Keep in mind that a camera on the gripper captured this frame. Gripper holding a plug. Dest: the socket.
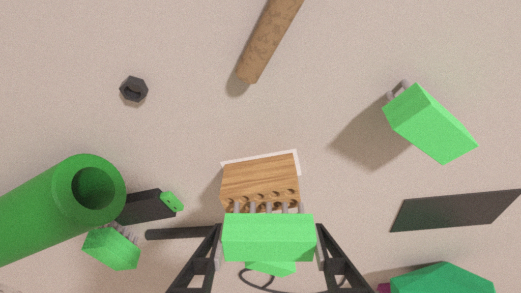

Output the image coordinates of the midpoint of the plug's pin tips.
x=268, y=208

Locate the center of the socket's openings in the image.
x=260, y=202

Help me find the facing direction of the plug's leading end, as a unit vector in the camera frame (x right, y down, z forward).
[0.01, -0.62, 0.79]

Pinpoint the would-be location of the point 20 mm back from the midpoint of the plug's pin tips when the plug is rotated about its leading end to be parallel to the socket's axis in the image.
x=269, y=243

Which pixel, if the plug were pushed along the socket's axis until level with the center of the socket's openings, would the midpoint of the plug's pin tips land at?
x=268, y=203

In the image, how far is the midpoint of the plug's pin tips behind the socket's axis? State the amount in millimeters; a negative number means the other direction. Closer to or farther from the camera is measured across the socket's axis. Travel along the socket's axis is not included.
+1.1

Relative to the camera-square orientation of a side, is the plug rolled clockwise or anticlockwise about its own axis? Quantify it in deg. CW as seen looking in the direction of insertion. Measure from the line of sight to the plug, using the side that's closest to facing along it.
clockwise, 1°

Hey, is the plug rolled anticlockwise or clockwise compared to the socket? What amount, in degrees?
clockwise, 13°

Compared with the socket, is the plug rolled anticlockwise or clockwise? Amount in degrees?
clockwise, 13°

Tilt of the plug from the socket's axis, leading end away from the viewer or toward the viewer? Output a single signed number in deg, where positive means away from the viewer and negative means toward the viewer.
-1

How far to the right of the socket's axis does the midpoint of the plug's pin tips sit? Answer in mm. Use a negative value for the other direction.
+4.0
